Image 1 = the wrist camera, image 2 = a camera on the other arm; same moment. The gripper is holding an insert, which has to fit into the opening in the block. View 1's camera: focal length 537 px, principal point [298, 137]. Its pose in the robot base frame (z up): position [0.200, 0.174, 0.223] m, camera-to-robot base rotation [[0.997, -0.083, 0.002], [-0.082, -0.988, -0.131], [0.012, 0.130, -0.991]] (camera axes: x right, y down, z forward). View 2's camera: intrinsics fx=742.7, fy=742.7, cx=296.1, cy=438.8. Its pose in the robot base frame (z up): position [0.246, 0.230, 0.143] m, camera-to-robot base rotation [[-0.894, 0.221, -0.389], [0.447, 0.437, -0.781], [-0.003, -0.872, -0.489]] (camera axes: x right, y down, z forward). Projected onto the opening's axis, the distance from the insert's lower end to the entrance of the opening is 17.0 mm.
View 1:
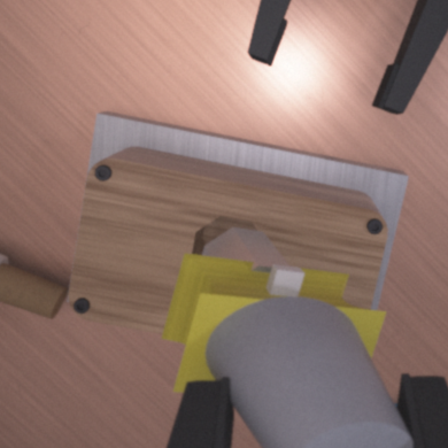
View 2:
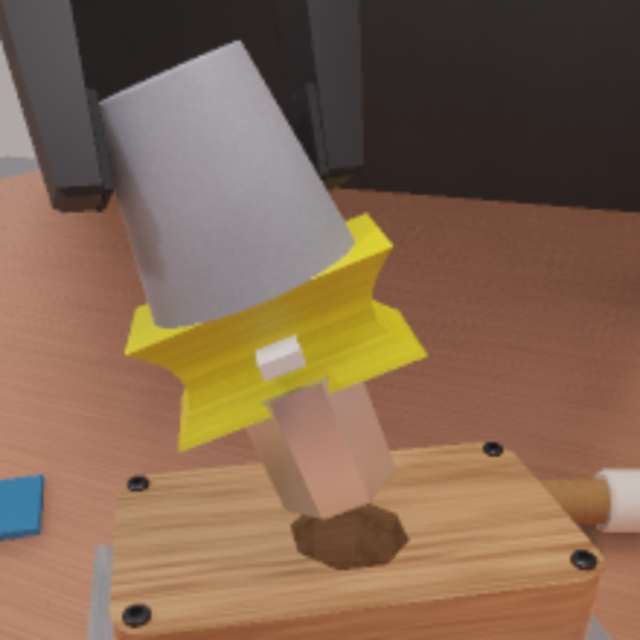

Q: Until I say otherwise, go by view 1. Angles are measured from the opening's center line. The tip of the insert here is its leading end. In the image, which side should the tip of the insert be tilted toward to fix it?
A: Right
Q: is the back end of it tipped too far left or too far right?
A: right
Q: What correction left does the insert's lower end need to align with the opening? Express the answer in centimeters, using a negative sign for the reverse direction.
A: 0.35
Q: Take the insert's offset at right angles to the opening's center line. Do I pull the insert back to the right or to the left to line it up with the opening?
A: left
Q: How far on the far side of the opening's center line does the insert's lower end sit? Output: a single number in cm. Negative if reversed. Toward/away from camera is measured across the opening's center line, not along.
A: -0.38
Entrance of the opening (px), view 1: [229, 253]
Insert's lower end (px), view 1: [236, 263]
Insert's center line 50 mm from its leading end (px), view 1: [289, 354]
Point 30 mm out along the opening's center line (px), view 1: [217, 288]
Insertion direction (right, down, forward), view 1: [-0.01, -0.13, 0.99]
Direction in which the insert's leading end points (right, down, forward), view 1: [-0.35, -0.21, 0.91]
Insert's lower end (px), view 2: [338, 479]
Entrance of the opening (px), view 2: [348, 532]
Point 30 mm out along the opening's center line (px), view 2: [353, 417]
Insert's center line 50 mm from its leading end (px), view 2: [248, 269]
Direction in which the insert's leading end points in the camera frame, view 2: [0.36, 0.79, 0.49]
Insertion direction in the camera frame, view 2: [0.00, 0.87, 0.49]
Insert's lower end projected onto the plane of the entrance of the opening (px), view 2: [336, 543]
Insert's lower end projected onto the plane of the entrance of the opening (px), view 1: [241, 246]
